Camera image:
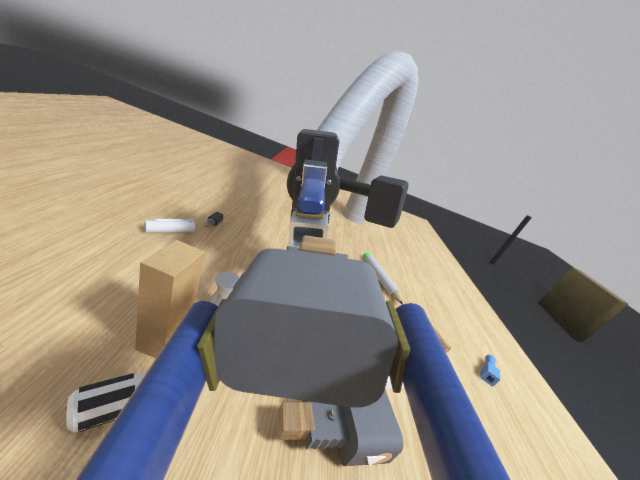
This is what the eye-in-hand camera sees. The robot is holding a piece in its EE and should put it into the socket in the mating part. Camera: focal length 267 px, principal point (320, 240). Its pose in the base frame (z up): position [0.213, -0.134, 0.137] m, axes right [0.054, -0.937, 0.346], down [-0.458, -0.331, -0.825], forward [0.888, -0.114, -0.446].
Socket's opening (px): (307, 237)
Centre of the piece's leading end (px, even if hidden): (318, 248)
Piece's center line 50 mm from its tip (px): (312, 290)
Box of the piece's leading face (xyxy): [301, 235, 335, 261]
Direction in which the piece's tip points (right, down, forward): [0.04, -0.33, 0.94]
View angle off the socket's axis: 26°
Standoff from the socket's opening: 24 mm
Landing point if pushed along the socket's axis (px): (318, 232)
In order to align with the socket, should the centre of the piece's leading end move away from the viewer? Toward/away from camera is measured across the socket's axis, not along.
Yes
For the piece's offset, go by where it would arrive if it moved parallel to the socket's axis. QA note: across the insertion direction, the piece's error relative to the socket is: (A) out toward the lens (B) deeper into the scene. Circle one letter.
A
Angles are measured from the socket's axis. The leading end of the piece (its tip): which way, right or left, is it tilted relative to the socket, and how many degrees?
Right, 3°
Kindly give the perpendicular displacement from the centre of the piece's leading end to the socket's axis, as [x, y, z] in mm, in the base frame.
[-0.4, 5.5, -6.7]
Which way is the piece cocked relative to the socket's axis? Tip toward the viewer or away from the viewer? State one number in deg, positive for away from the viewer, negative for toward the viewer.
7
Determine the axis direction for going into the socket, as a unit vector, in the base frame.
[1.00, 0.04, -0.03]
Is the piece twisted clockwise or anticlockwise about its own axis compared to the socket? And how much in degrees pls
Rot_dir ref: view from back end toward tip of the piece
Clockwise, 1°
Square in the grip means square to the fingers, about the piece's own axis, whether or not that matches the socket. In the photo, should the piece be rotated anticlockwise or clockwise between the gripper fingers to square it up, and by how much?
It should be rotated 7° anticlockwise between the fingers.
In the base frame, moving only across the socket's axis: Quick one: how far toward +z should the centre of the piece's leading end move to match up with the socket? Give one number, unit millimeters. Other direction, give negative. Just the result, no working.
-7
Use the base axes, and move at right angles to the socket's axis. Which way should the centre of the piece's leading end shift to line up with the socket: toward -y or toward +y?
+y
